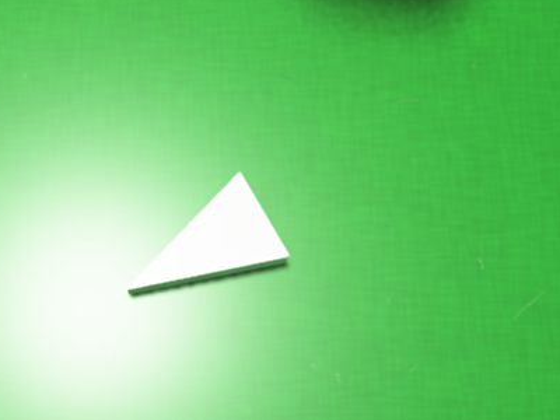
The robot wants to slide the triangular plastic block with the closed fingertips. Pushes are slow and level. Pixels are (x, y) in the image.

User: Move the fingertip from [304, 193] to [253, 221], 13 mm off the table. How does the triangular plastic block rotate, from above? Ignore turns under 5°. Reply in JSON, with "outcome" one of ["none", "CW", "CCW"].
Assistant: {"outcome": "none"}

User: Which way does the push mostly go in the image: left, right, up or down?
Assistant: left
